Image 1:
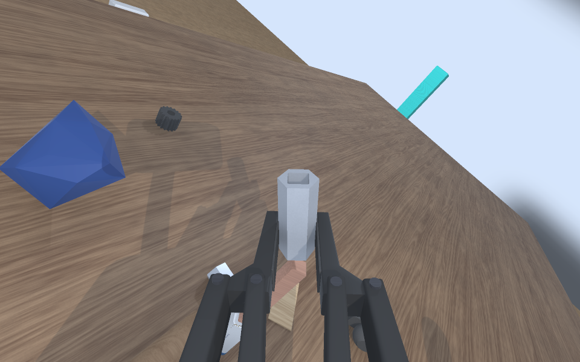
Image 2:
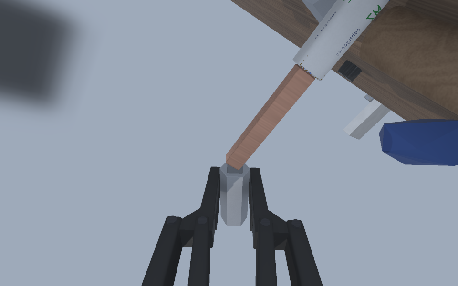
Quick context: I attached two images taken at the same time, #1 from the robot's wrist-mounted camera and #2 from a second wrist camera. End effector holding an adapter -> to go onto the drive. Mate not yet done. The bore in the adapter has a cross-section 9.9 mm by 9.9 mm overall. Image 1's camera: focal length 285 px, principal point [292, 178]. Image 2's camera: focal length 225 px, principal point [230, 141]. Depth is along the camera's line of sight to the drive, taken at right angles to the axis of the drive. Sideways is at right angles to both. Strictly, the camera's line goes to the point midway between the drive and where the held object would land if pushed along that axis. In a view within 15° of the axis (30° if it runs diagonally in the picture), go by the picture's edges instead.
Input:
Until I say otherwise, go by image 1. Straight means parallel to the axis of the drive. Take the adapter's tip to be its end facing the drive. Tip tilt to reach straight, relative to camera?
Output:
17° toward the camera.
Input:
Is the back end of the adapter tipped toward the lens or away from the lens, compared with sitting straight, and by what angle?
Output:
Toward the lens, 17°
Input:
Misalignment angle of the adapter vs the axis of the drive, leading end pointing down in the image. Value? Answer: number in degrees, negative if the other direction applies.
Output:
29
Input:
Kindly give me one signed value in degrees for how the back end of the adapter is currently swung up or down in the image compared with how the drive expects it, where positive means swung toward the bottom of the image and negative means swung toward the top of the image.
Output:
-29°
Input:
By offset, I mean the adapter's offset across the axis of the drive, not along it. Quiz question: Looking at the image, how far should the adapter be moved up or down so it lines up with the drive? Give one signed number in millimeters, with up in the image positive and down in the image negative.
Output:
-7 mm
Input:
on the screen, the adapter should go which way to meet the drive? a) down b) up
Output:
a
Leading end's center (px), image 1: [296, 249]
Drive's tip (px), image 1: [299, 265]
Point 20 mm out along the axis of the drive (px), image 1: [321, 244]
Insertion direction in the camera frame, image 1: [-0.55, 0.68, 0.49]
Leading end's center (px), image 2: [234, 168]
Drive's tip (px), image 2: [231, 162]
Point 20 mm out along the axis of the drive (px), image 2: [214, 184]
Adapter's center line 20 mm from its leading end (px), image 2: [234, 191]
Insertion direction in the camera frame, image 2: [0.55, -0.73, -0.41]
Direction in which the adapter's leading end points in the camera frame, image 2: [0.01, -0.85, -0.52]
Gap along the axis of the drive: 5 mm
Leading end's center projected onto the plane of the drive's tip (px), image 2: [239, 162]
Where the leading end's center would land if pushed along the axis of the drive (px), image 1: [291, 254]
